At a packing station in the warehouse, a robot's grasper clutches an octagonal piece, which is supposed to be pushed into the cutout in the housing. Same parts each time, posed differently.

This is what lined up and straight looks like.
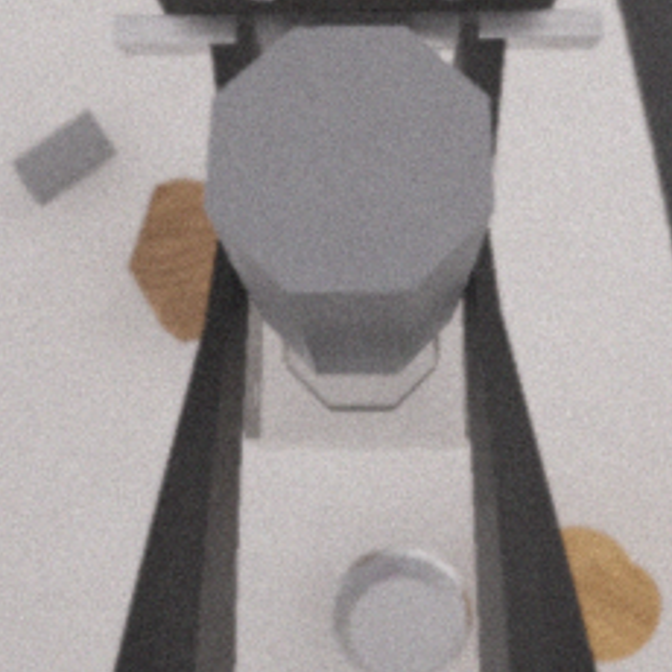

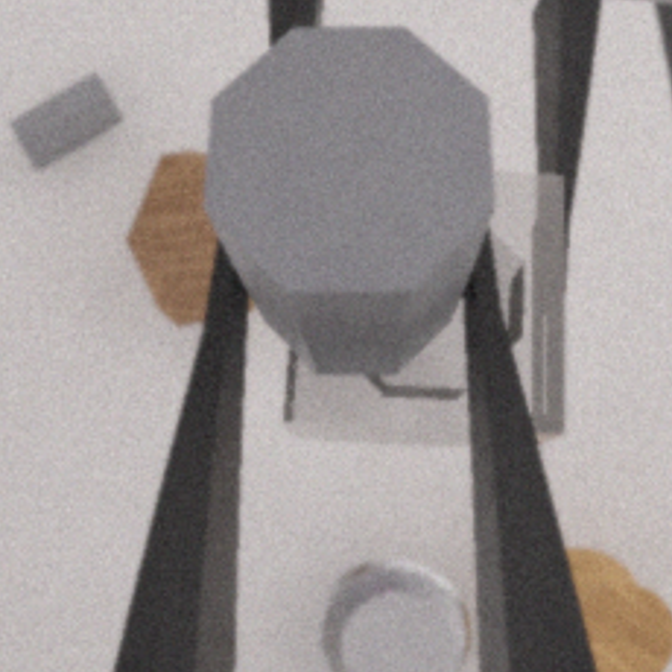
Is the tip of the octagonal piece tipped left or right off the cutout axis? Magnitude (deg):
right, 2°

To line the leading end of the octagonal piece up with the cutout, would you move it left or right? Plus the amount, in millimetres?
right, 10 mm
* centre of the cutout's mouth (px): [431, 294]
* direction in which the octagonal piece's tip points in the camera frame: [-0.01, 0.43, 0.90]

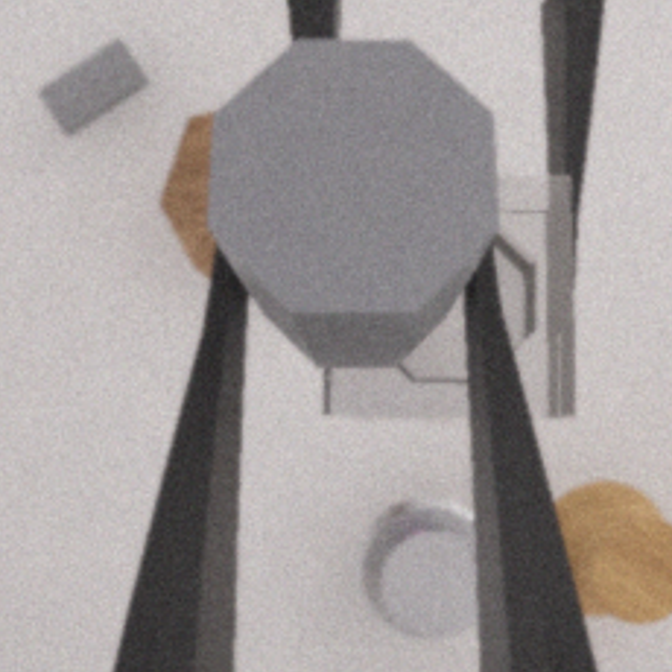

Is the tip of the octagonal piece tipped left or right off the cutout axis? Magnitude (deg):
left, 1°

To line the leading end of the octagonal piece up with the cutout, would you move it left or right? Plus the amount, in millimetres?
right, 14 mm
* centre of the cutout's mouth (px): [451, 293]
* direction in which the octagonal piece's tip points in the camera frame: [-0.02, 0.37, 0.93]

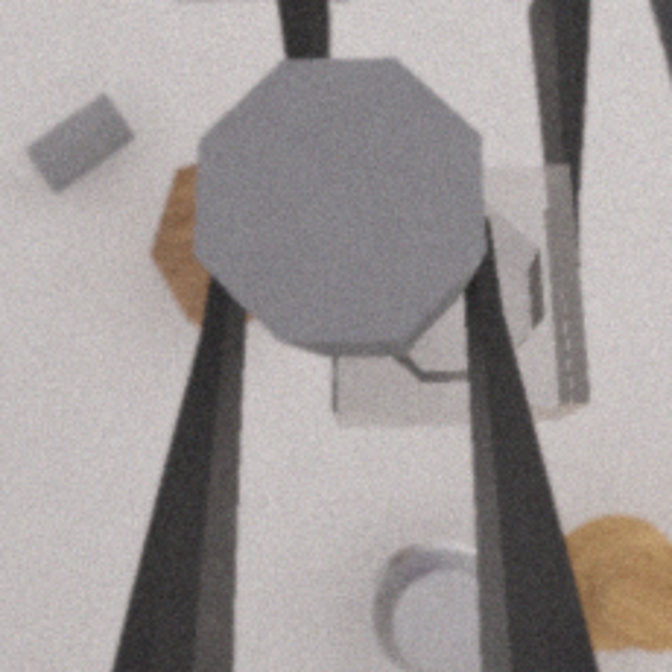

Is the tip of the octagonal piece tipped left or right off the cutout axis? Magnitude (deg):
right, 2°

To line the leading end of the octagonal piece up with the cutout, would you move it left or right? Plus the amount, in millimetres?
right, 14 mm
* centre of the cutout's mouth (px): [457, 285]
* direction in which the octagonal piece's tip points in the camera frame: [0.03, 0.30, 0.95]

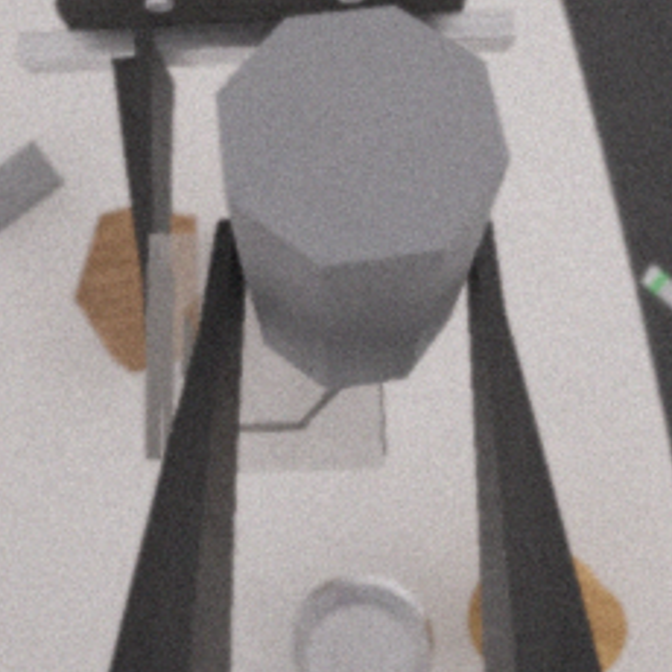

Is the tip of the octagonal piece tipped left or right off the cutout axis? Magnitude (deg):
left, 1°

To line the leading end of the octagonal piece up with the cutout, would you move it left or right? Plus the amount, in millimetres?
left, 14 mm
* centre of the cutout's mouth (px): [261, 342]
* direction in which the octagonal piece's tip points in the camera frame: [-0.05, 0.50, 0.86]

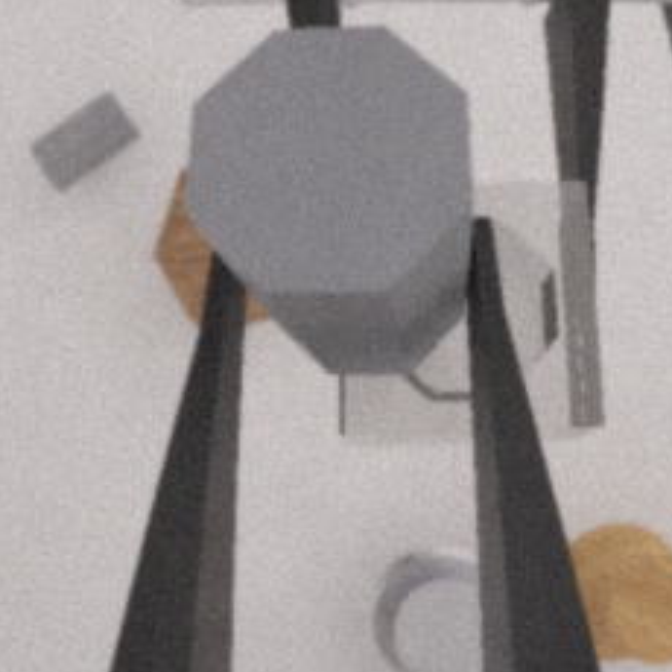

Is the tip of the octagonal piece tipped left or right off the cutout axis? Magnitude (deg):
right, 4°

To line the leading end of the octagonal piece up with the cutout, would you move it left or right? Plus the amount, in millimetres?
right, 15 mm
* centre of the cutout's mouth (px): [469, 303]
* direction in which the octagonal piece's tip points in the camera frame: [0.06, 0.43, 0.90]
